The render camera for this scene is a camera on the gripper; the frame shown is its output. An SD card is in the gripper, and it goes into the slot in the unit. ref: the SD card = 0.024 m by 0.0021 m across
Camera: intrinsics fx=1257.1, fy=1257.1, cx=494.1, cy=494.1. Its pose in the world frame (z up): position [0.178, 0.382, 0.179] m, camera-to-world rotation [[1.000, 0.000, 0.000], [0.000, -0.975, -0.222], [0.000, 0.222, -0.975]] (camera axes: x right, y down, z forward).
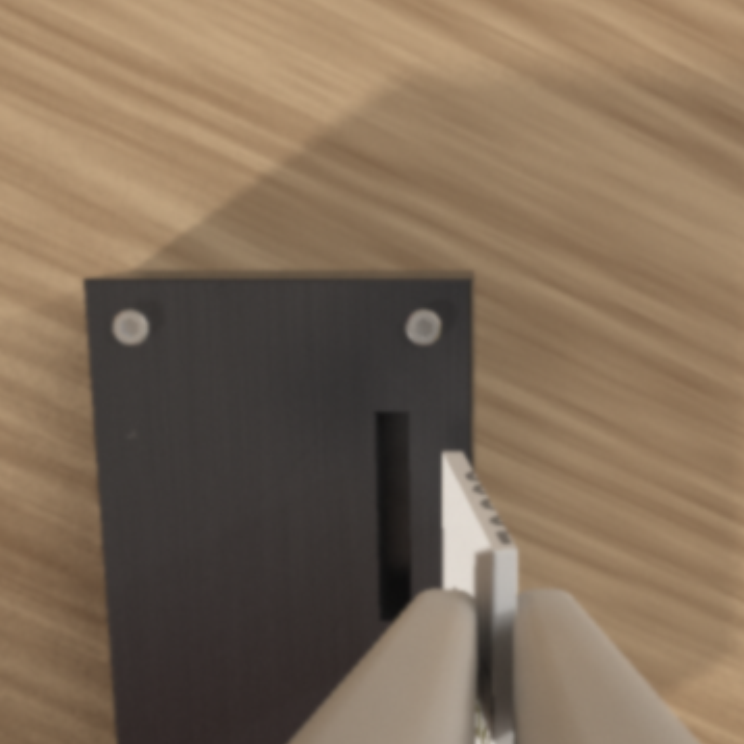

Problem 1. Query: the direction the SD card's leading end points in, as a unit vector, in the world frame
[-0.17, 0.08, -0.98]

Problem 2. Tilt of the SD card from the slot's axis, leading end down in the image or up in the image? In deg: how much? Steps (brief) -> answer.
Leading end at (452, 555)
30 mm back along its center line: (500, 670)
If it were straight, that would be at (441, 647)
The difference has a component of 25.2 px down in the image
At about 10.68 px/mm, that's 25.2 / 10.68 = 2.4 mm
Its tail end leans asin(2.4 / 30) = 5° that way, so its leading end points up in the image
=> Up, 5°

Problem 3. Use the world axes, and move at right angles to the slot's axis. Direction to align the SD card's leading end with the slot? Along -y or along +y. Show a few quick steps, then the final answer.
Move right ≈ -7.4 mm, along [1.00, 0.00, 0.00]
Move down in the image ≈ -1.5 mm, along [0.00, -1.00, 0.00]
y: -7.4 × 0.0 + -1.5 × -1.0 = 1.5 mm
=> +y

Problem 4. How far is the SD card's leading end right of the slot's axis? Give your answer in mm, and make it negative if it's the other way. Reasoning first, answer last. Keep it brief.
Leading end at (452, 555), slot at (393, 518)
Gap along the axis ≈ 11.0 mm
Pushed straight in, it lands at (455, 530)
Its miss has a component of 61.5 px right
Scale that way ≈ 8.35 px/mm
Offset = 61.5 / 8.35 = 7.4 mm
=> 7.4

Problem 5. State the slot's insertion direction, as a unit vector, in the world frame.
[0.00, 0.00, -1.00]

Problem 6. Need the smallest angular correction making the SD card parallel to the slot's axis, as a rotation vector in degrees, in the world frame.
[-5, -10, 0]

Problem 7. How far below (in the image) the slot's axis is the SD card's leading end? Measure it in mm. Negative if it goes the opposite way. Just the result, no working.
1.5

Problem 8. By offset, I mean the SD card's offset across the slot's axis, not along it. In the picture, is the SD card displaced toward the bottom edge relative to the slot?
Yes

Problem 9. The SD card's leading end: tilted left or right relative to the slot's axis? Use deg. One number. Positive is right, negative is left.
-10

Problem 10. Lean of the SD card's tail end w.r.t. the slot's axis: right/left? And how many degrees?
Right, 10°

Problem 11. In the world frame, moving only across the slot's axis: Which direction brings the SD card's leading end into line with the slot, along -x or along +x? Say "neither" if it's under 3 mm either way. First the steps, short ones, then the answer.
Move right ≈ -7.4 mm, along [1.00, 0.00, 0.00]
Move down in the image ≈ -1.5 mm, along [0.00, -1.00, 0.00]
x: -7.4 × 1.0 + -1.5 × 0.0 = -7.4 mm
=> -x
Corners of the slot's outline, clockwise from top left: (374, 411), (409, 411), (412, 621), (379, 621)
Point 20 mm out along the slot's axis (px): (378, 564)
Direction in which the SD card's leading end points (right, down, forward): [-0.17, -0.29, 0.94]
